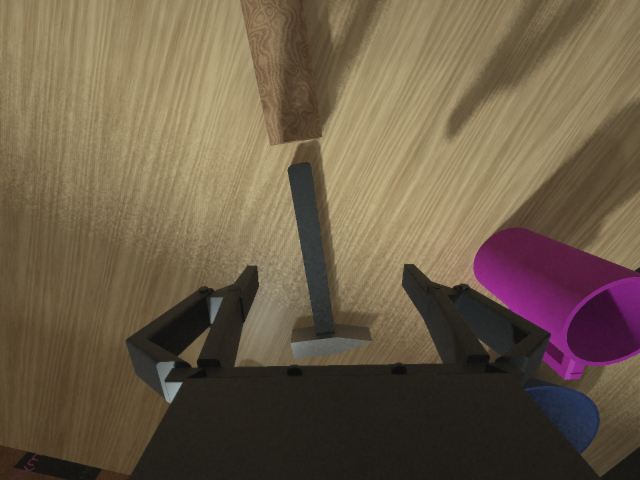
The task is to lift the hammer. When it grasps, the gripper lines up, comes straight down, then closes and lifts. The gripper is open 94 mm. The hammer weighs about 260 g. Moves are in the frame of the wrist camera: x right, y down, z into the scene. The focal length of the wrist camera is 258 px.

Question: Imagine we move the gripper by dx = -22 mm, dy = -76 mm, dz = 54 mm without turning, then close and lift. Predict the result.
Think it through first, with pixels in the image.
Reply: Open fingertips: [247, 178] and [356, 178]
Their height above the table: 7 mm
Way in: clear.
The fingers overlap it by 9 mm from their tips.
Width at the pads: 20 mm
Once gripped, the pads press on it head-on.
Weight: about 260 g
Center of mass: [323, 330], 158 mm horizontally from the middle of where it's gripped
That's more twist than the pads can resist.
Answer: It swings in the fingers, since they grip too far from its center of mass.

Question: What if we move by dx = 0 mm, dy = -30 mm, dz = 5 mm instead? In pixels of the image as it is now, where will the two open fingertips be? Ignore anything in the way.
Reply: [260, 230] and [400, 229]

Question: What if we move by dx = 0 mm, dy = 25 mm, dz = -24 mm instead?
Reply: [248, 328] and [416, 325]

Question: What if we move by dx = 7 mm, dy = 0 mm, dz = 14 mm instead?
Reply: [273, 273] and [407, 271]

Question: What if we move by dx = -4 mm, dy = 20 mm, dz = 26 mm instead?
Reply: [260, 298] and [385, 297]

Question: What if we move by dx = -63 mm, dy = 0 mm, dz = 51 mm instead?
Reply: [198, 268] and [309, 266]

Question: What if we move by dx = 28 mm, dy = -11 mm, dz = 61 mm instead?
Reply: [306, 253] and [412, 253]

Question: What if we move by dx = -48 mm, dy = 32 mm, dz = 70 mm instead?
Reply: [223, 300] and [326, 299]

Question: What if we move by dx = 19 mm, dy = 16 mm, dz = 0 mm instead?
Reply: [287, 300] and [432, 298]
